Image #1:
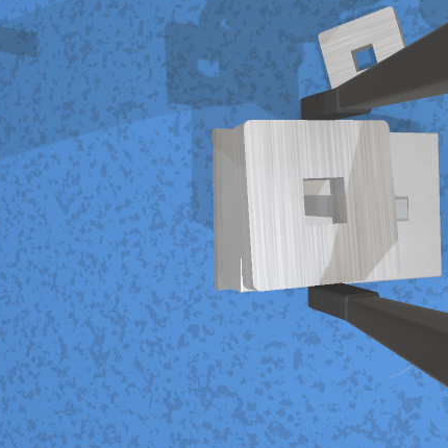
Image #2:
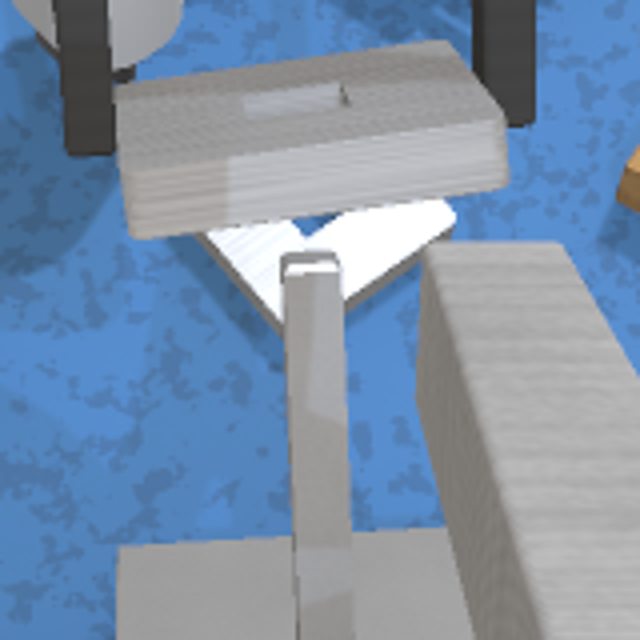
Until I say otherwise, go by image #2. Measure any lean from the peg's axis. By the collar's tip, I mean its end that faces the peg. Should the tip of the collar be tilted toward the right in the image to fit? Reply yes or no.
no
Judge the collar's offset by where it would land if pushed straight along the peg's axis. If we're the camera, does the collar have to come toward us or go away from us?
away from us
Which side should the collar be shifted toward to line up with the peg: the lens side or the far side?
the far side
